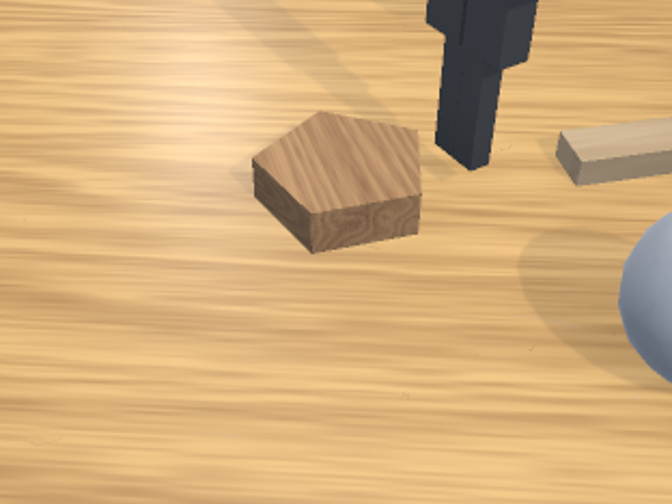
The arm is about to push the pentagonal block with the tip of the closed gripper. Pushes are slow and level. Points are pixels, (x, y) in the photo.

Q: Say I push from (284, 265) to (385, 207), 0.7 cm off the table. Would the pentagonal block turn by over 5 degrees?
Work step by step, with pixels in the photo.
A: In the photo, it goes mostly right.
The center of mass is at (344, 179). Projected to the push's height, it's at (343, 186).
The push's line passes below the center of mass.
Pushing right, below the center of mass, turns it counterclockwise.
Answer: Yes.
